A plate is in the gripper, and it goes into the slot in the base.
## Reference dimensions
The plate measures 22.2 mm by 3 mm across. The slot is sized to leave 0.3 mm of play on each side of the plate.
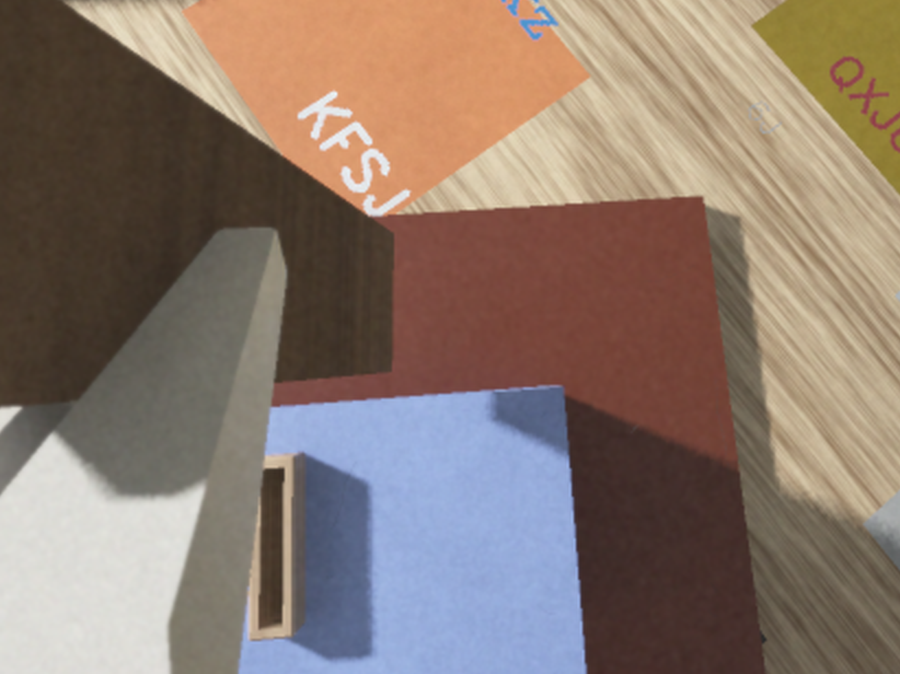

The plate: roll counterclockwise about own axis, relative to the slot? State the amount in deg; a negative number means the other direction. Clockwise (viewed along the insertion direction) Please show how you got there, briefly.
Across its leading end, its midline runs from (383, 372) to (385, 233)
Matched to the slot, that would run from (386, 372) to (382, 234)
So it's rolled about 3° clockwise
Answer: -3
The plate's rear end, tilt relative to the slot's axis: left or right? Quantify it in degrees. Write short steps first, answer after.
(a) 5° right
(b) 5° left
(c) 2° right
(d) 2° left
Leading end at (384, 301)
50 mm back along its center line: (266, 267)
If it were straight, that would be at (309, 249)
The difference has a component of 41.6 px left
At about 10.22 px/mm, that's 41.6 / 10.22 = 4.1 mm
Its rear end leans asin(4.1 / 50) = 5° that way, so its leading end points right
Answer: b
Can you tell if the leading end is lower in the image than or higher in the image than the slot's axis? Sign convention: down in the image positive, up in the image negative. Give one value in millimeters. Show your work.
Leading end at (384, 301), slot at (271, 546)
Gap along the axis ≈ 4.2 mm
Pushed straight in, it lands at (387, 304)
Its miss has a component of 242.0 px up in the image
Scale that way ≈ 6.52 px/mm
Offset = 242.0 / 6.52 = 37.1 mm
Answer: -37.1
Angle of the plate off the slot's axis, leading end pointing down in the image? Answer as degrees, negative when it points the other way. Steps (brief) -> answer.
Leading end at (384, 301)
50 mm back along its center line: (266, 267)
If it were straight, that would be at (309, 249)
The difference has a component of 17.9 px down in the image
At about 10.04 px/mm, that's 17.9 / 10.04 = 1.8 mm
Its rear end leans asin(1.8 / 50) = 2° that way, so its leading end points up in the image
Answer: -2
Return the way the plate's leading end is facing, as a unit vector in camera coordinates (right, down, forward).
[0.04, 0.22, 0.97]
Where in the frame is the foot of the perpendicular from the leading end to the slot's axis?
(263, 552)
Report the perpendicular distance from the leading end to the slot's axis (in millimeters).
40.4
